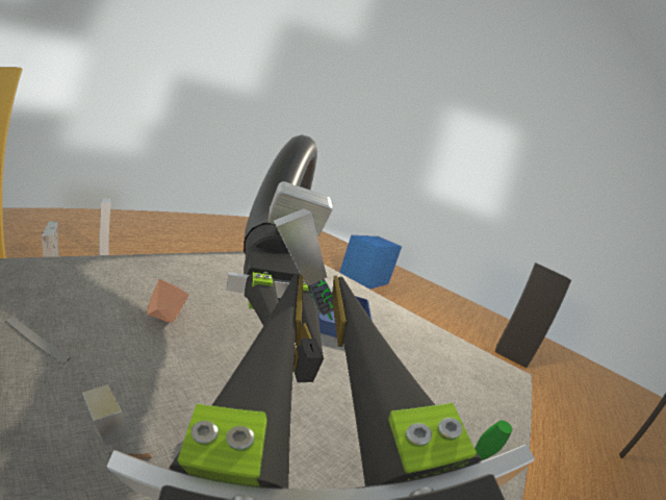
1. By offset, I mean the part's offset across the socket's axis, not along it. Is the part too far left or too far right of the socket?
right
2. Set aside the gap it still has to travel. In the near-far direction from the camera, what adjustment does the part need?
Move it farther from the camera.
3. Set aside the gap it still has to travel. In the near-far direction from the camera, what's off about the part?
It's too near the camera.
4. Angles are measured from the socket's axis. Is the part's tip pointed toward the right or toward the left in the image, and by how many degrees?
Toward the right, 35°
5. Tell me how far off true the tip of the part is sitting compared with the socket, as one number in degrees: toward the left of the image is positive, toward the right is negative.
-35°
